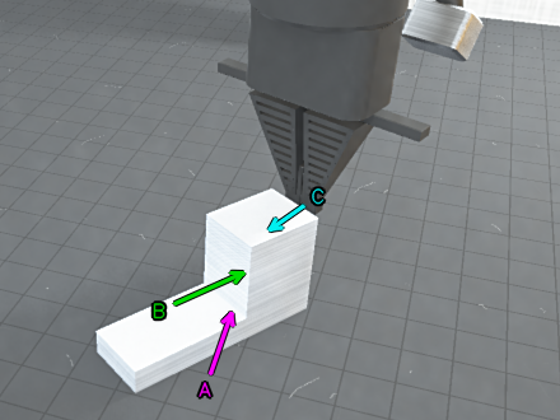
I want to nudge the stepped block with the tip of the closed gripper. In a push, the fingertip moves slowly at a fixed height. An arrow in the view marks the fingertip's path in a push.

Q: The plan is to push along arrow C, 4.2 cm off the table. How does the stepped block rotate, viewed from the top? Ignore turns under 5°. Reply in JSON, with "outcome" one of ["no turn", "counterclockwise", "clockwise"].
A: {"outcome": "no turn"}
